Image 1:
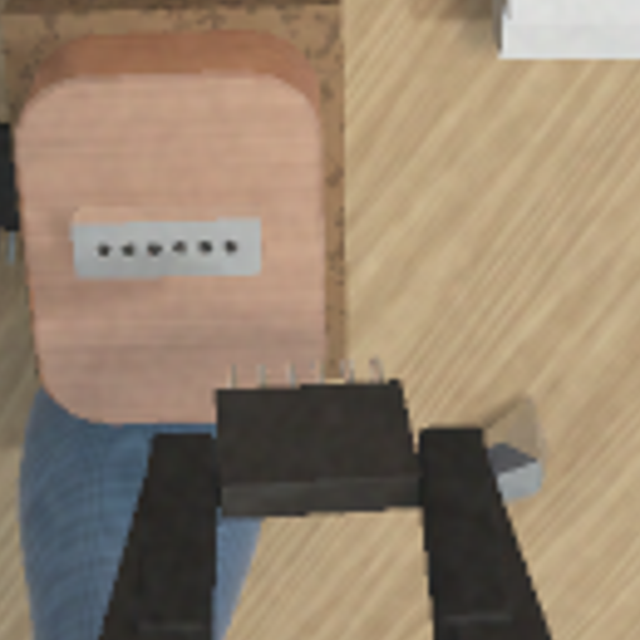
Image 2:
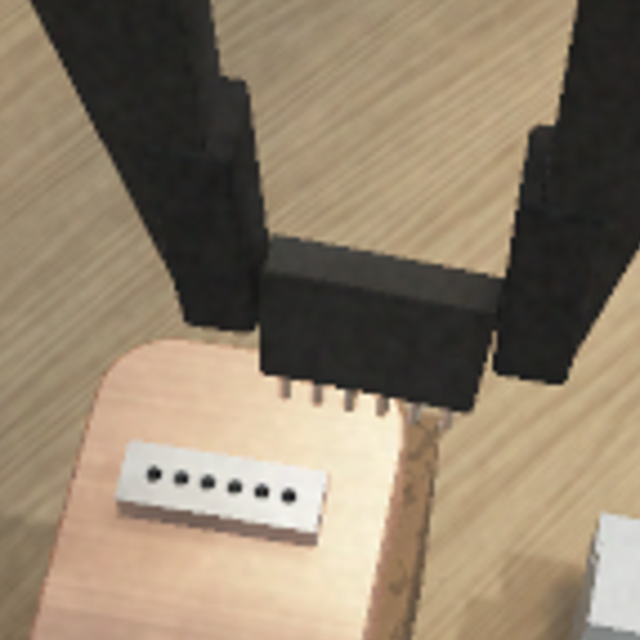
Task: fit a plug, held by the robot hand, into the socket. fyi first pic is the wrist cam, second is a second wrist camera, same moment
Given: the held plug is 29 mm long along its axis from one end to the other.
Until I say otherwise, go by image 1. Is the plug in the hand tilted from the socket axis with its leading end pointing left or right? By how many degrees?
Left, 3.1°
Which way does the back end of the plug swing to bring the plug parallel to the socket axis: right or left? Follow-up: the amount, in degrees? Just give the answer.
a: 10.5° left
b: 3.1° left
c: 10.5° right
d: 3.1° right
b
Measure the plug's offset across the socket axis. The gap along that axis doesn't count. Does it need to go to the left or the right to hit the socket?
left
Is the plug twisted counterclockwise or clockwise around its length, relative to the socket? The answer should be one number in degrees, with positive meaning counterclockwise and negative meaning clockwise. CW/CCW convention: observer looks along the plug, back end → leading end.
0.0
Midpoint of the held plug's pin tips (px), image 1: (303,365)
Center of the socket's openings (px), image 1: (166,249)
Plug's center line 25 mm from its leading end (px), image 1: (318,480)
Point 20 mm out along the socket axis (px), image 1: (157,318)
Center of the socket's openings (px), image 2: (220,484)
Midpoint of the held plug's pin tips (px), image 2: (365,409)
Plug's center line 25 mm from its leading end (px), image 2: (381,293)
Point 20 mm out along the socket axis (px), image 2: (207,412)
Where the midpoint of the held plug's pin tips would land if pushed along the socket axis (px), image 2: (362,520)
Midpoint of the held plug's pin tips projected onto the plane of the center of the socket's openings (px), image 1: (301,255)
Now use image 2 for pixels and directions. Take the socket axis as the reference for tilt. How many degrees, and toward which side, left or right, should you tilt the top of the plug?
2.8 degrees, left
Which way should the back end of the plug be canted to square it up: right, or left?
It should be canted left.
